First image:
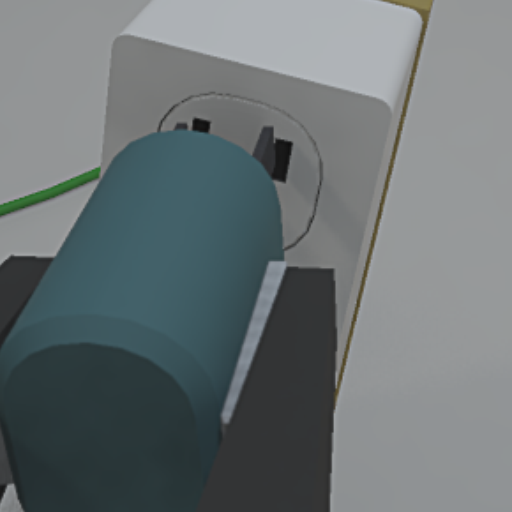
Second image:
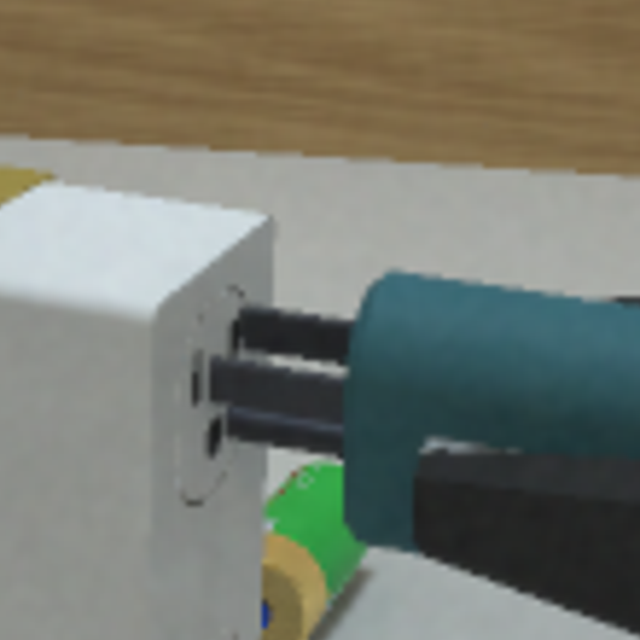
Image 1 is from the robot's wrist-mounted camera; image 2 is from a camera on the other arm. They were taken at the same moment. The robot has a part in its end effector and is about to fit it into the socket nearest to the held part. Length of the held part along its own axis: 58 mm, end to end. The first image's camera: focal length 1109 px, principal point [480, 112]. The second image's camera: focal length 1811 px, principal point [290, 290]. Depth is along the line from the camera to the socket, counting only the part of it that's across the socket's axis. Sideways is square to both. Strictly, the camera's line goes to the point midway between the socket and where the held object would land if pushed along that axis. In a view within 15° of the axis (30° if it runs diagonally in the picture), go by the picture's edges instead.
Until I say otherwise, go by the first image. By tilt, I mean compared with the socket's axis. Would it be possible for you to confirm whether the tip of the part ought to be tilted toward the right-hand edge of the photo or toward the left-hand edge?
It ought to be tilted toward the right-hand edge.

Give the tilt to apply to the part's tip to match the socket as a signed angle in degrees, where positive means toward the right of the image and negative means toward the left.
+4°

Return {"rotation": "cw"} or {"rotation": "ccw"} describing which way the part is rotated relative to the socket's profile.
{"rotation": "ccw"}

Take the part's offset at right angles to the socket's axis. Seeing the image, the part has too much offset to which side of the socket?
The left

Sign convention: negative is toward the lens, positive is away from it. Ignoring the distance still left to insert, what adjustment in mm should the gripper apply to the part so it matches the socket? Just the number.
2.1

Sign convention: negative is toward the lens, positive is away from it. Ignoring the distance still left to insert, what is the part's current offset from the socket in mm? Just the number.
-2.1

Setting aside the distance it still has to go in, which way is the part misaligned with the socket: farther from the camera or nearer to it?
Nearer
